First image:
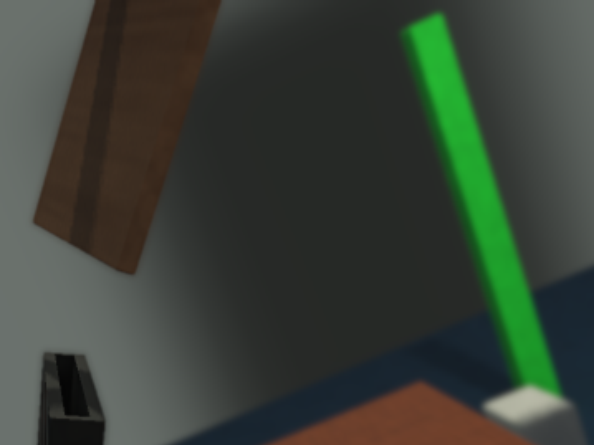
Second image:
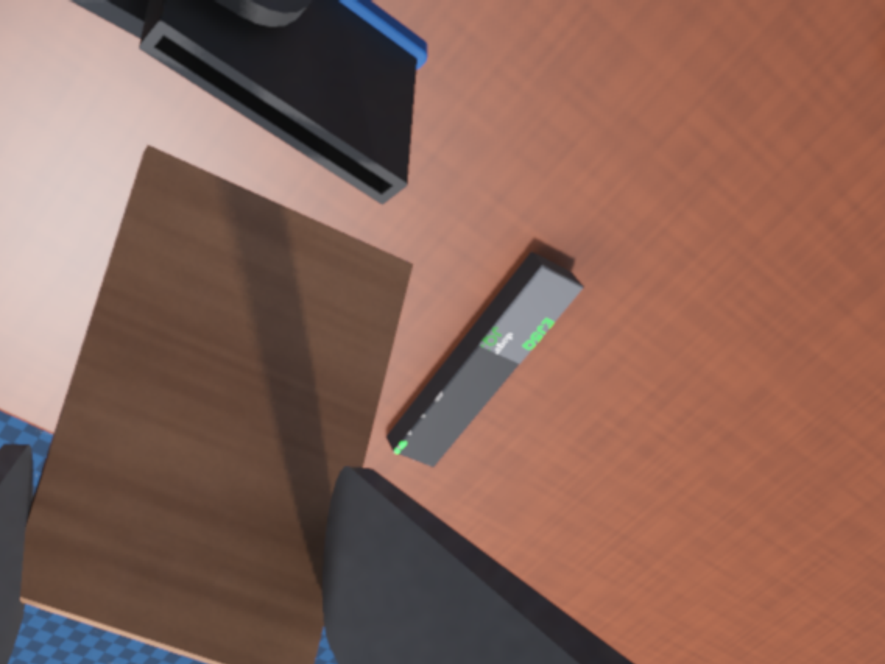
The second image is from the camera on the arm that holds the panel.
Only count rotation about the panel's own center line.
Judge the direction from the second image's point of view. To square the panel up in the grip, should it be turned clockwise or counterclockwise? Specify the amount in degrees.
15° counterclockwise

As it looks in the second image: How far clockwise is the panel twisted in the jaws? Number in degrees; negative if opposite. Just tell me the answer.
15

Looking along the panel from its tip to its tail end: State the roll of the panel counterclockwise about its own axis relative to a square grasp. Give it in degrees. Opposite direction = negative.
15

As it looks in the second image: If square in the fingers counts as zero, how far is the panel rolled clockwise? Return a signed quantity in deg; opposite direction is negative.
15
